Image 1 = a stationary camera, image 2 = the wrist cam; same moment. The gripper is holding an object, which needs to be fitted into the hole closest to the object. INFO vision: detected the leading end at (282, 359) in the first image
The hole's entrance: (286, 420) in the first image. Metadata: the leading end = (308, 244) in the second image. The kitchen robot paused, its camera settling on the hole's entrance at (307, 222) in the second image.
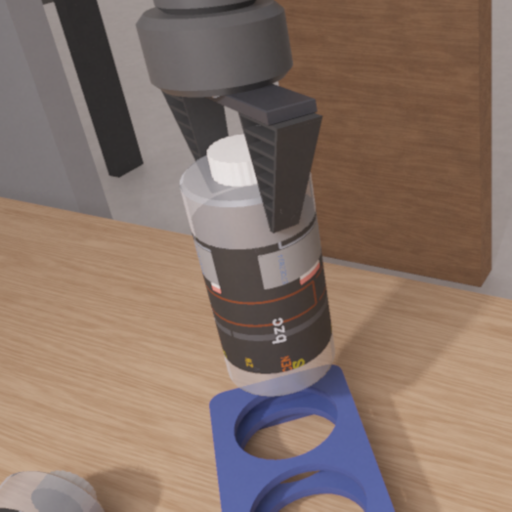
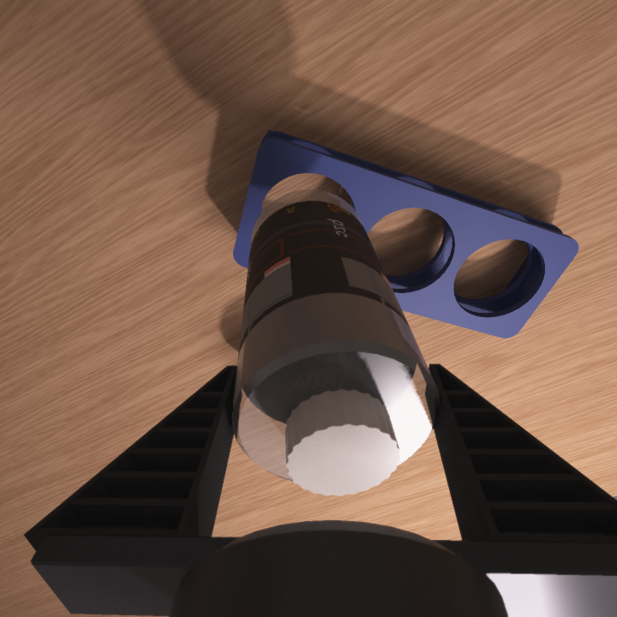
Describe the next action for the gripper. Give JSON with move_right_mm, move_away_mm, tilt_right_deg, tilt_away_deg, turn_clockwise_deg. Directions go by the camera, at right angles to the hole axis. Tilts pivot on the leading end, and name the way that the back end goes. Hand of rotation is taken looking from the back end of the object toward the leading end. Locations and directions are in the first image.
{"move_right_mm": -5.1, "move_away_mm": -2.1, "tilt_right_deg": 0, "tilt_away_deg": 3, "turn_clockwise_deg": 0}
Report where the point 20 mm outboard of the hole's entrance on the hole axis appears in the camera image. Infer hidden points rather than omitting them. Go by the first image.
(281, 395)
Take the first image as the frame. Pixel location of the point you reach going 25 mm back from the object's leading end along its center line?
(276, 327)
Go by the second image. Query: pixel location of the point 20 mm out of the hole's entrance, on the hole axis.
(308, 235)
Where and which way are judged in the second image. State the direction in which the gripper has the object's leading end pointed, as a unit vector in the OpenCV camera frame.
[-0.07, -0.56, 0.83]
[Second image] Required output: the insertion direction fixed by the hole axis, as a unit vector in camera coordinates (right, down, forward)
[-0.01, -0.55, 0.84]
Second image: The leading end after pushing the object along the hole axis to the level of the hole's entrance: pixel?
(307, 214)
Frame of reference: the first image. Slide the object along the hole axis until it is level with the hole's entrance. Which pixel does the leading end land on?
(294, 415)
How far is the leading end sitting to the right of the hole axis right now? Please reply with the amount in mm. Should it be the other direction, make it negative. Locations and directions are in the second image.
-0.2
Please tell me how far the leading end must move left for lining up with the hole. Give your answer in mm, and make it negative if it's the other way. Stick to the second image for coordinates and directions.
-0.2
